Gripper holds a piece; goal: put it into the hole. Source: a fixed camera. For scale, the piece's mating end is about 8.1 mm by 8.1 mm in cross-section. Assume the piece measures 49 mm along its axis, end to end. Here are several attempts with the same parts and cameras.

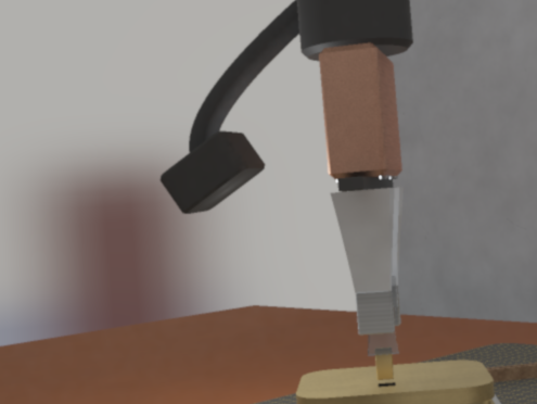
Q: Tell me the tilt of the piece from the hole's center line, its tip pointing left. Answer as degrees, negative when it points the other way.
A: 0
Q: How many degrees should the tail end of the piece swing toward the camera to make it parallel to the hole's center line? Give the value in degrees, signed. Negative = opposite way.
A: +7
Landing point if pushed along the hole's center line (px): [386, 382]

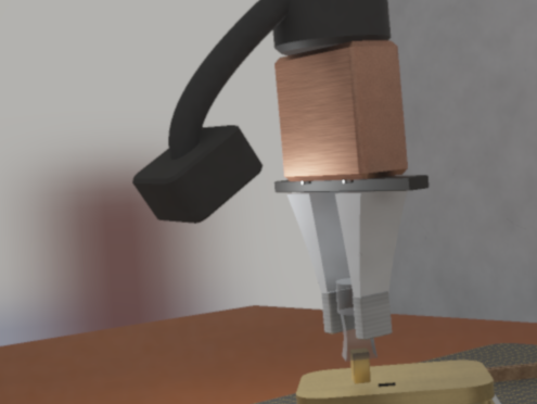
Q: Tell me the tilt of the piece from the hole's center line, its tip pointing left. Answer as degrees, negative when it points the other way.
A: +1
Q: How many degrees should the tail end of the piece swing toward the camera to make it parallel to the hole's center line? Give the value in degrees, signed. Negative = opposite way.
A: -5
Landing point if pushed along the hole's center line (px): [361, 386]

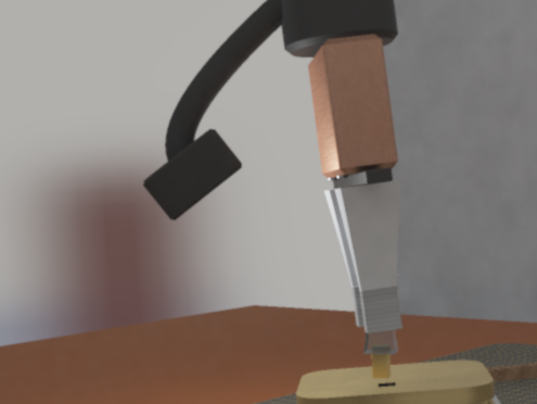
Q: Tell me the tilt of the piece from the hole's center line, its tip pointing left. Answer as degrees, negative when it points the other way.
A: +3
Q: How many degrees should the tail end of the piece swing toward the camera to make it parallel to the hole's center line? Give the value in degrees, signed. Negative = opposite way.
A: 0
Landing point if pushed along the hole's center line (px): [382, 385]

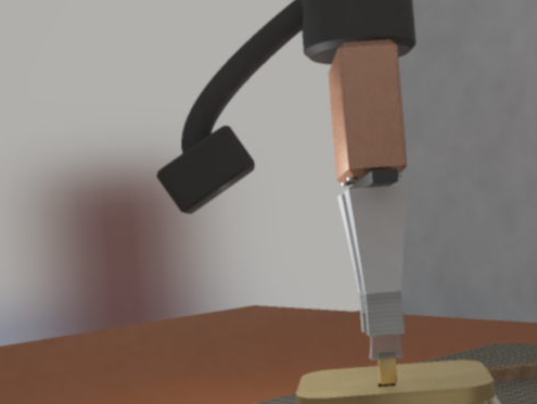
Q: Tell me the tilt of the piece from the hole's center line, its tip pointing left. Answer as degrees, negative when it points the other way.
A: 0
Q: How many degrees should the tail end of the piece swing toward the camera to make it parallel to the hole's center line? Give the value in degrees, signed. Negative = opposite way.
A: +3
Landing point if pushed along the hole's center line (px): [388, 384]

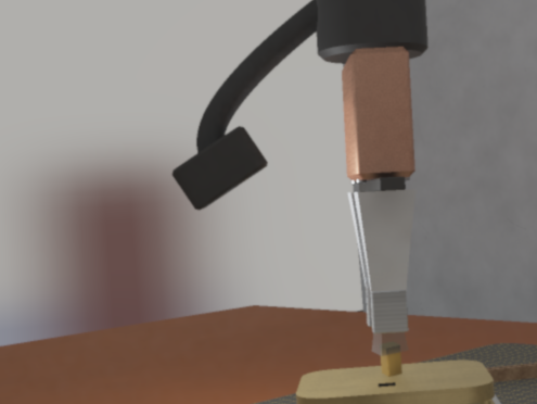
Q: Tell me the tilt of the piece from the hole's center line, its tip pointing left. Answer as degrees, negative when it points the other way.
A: 0
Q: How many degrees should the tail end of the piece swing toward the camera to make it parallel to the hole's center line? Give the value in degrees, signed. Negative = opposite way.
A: -8
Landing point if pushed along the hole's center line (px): [392, 375]

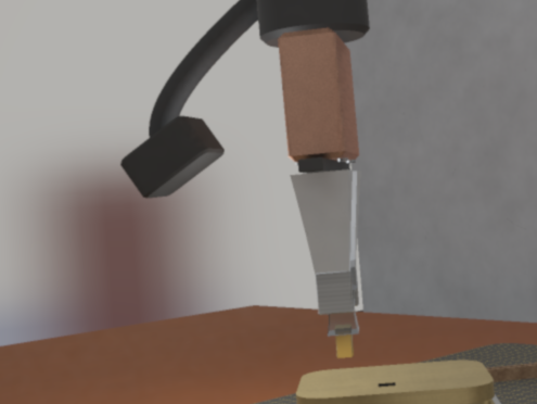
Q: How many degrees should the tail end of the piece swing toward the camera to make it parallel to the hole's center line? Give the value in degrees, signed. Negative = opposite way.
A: -6
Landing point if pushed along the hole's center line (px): [347, 379]

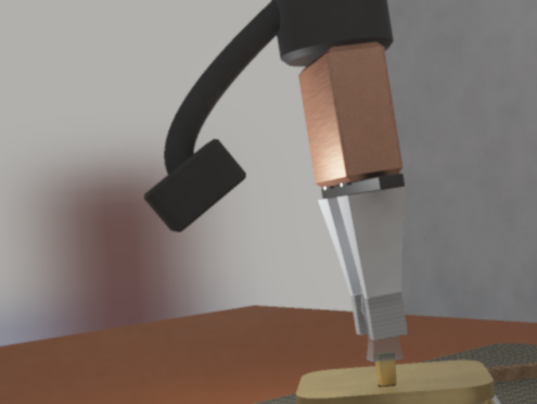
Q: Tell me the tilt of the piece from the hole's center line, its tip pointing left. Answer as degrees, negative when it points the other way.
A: +1
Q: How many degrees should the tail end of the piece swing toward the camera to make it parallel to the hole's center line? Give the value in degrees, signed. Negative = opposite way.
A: +2
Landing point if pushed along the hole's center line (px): [386, 384]

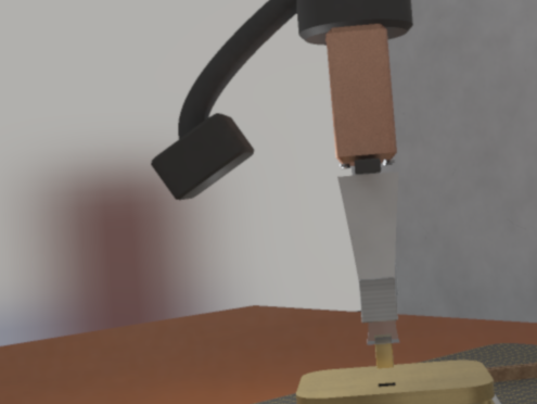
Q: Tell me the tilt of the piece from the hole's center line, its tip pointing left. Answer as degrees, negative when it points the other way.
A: 0
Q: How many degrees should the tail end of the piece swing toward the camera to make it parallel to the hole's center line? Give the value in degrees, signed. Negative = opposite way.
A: 0
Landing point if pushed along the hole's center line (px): [386, 384]
